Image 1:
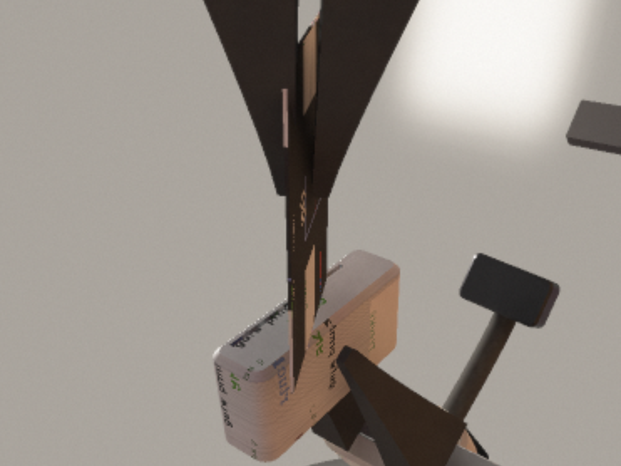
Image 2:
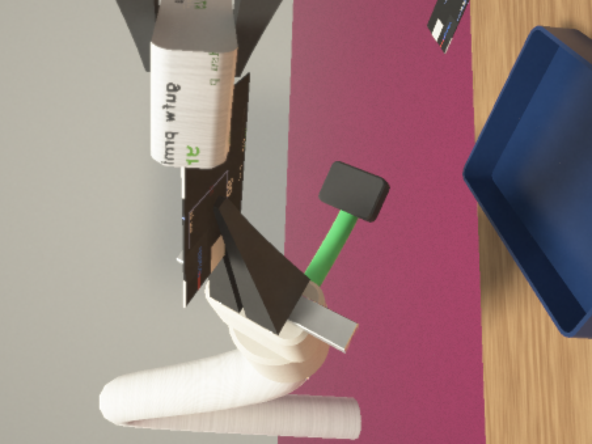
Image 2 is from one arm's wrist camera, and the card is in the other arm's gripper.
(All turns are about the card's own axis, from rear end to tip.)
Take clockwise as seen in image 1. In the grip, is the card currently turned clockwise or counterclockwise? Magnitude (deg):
Clockwise, 10.1°
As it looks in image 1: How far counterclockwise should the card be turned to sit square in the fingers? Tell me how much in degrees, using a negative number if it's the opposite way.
10.1
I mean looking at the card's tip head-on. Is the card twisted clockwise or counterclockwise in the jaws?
Counterclockwise
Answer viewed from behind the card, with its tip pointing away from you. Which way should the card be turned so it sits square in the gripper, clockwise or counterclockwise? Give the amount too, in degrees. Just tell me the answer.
Counterclockwise, 10.1°
